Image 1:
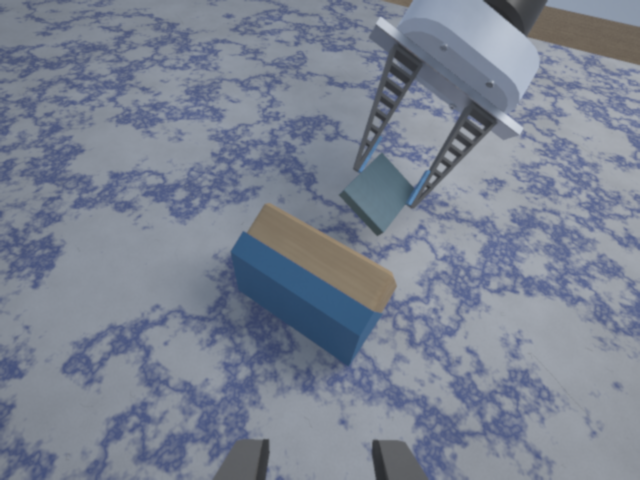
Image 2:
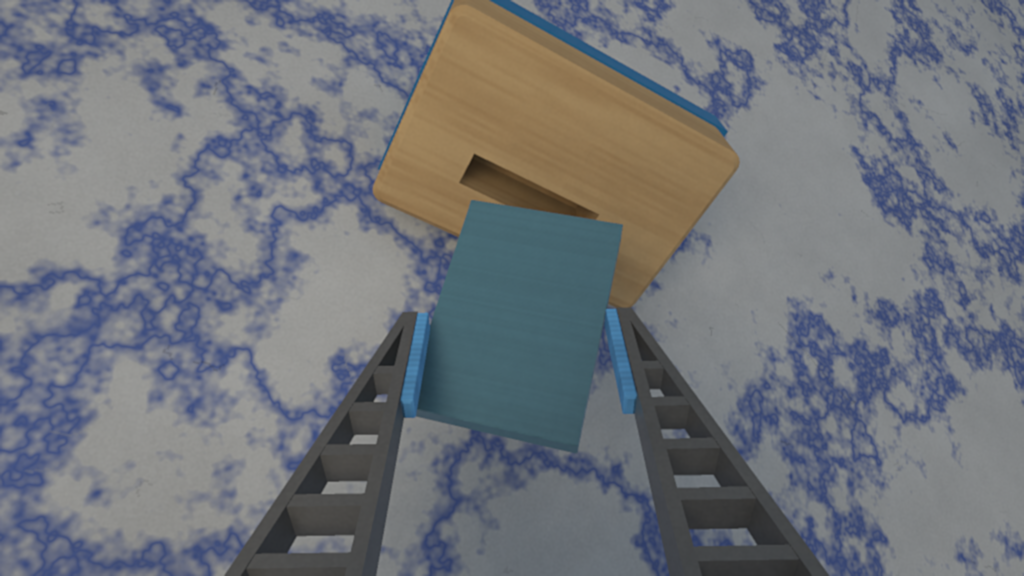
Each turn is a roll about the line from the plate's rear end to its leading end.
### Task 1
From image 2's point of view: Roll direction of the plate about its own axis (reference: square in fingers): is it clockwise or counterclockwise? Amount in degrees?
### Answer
counterclockwise, 4 deg

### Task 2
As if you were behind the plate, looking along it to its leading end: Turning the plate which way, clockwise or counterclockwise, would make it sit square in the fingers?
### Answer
clockwise

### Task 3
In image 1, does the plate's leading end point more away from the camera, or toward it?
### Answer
toward

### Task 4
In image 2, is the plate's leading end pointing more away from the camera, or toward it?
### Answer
away

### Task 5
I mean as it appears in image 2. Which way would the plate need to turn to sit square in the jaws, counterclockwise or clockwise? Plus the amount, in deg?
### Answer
clockwise, 4 deg

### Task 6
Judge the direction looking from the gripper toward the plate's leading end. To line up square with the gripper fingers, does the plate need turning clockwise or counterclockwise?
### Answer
clockwise
